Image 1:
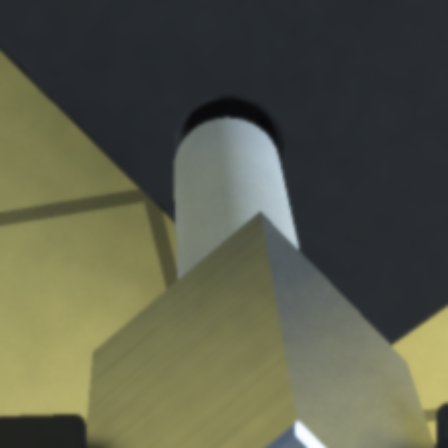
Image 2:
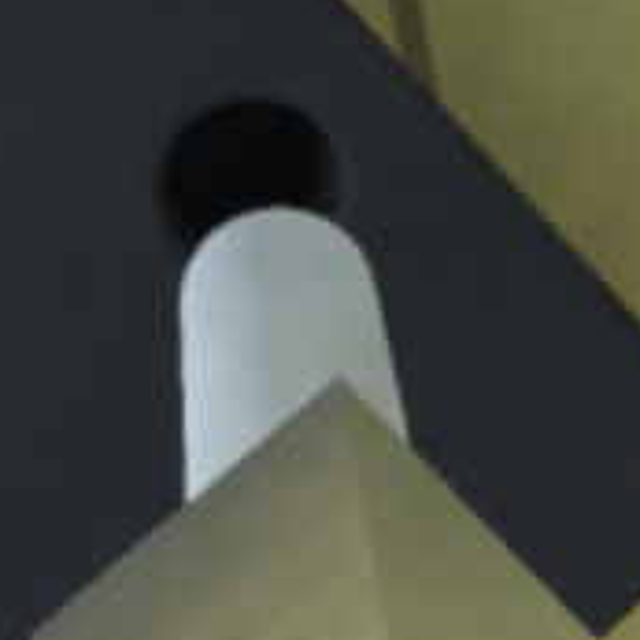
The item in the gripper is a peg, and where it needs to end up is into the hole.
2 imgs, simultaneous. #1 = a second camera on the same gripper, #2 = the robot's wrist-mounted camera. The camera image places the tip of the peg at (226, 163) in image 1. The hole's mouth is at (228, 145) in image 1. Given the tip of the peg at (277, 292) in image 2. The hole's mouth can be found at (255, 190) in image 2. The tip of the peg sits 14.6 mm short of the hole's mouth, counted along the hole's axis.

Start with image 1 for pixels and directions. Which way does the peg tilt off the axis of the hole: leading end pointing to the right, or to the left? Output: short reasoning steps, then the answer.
Leading end at (226, 163)
50 mm back along its center line: (248, 339)
If it were straight, that would be at (212, 387)
The difference has a component of 32.9 px to the right
At about 9.92 px/mm, that's 32.9 / 9.92 = 3.3 mm
Its back end leans asin(3.3 / 50) = 4° that way, so its leading end points to the left
Answer: Left
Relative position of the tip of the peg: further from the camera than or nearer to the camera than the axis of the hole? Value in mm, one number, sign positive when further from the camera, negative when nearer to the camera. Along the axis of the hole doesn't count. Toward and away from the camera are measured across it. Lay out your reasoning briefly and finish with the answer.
Image 1: leading end at (226, 163), hole at (228, 145)
Image 2: leading end at (277, 292), hole at (255, 190)
Let g be the gap along the axis, d the offset away from image 1's camera, and s the offset to the right in image 1
s ≈ -0.2 mm
In image 1 it looks 2.4 mm out along the axis: 0.44 g + 0.9 d = 2.4
In image 2 it looks 7.3 mm out along the axis: 0.23 g - 0.85 d - 0.48 s = 7.3
Solving: g = 14.7 mm, d = -4.5 mm
Answer: -4.5
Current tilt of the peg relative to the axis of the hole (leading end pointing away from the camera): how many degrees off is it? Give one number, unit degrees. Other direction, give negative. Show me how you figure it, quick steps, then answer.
If it were straight, the peg would be seen about 27° from end-on
It's seen about 21° from end-on
Its back end leans 27 - 21 = 6° nearer to the camera, so its leading end points further from the camera
Answer: 6
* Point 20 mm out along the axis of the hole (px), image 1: (224, 213)
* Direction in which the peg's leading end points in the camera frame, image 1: [-0.02, -0.28, 0.96]
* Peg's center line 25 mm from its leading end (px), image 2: (294, 430)
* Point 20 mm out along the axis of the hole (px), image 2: (286, 248)
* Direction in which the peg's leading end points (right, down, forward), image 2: [-0.02, -0.28, 0.96]
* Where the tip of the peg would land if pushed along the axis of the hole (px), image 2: (255, 247)
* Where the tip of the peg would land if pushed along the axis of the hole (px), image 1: (229, 116)
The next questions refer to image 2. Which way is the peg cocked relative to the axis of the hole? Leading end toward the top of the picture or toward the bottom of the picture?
Up
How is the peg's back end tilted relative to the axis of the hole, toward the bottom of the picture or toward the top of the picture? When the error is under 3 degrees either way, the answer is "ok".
Down
